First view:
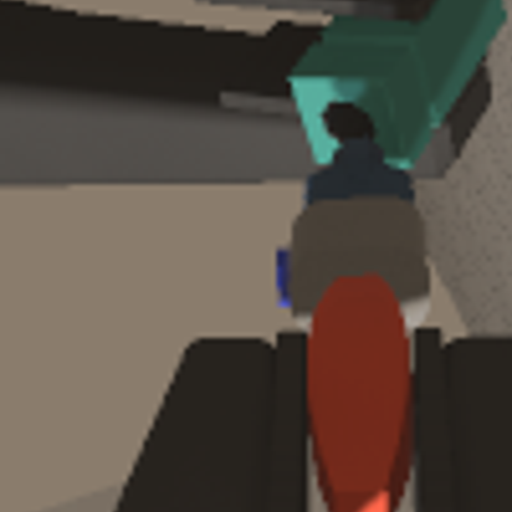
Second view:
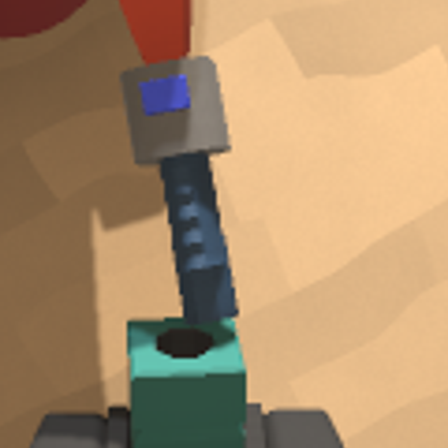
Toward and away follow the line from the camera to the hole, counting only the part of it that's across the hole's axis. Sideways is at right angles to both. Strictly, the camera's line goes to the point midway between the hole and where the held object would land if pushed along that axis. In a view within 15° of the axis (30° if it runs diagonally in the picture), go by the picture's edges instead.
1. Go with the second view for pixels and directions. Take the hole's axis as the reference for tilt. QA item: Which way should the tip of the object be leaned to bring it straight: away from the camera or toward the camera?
The tip should be leaned 26.1° away from the camera.

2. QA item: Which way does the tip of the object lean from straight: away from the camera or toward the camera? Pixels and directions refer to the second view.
The tip leans 26.1° toward the camera.

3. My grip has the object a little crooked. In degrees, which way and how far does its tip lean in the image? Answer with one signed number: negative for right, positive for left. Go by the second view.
-9.4°

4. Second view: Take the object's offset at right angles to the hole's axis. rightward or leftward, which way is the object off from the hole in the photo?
rightward

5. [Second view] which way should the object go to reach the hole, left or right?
left

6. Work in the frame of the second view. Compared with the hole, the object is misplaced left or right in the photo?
Right

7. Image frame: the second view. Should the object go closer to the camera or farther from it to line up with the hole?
Closer
